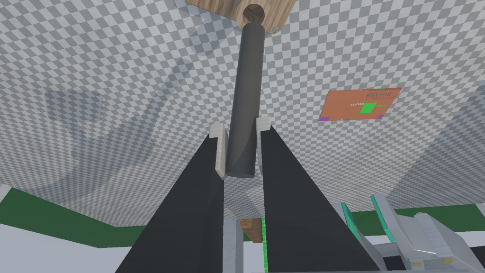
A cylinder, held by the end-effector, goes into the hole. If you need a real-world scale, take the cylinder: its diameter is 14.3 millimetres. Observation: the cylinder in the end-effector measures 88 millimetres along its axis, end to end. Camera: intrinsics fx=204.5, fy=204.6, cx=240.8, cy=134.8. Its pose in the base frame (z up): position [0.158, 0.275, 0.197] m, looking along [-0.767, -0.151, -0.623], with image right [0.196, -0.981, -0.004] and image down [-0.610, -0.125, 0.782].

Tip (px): [253, 32]
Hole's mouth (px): [253, 16]
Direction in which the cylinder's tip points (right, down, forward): [0.10, -0.93, 0.35]
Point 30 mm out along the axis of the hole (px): [255, 38]
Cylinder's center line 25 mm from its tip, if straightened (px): [255, 53]

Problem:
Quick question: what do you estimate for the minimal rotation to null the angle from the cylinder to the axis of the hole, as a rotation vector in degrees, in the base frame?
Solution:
[2, 19, 0]

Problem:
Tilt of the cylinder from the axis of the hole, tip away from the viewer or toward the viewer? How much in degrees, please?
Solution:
17 degrees toward

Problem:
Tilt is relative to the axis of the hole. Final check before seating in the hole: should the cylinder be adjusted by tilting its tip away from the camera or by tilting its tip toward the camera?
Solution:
It should be adjusted by tilting its tip 17° away from the camera.

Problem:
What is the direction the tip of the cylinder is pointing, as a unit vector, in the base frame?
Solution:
[0.32, -0.03, -0.95]

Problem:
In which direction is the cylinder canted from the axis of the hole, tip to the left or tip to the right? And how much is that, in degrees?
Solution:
8 degrees right

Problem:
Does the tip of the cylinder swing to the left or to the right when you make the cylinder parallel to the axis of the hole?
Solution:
Left

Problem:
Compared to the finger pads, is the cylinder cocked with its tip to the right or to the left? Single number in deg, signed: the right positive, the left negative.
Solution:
+9

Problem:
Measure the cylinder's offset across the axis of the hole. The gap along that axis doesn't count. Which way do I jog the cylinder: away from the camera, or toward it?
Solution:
toward

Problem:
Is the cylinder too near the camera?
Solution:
No
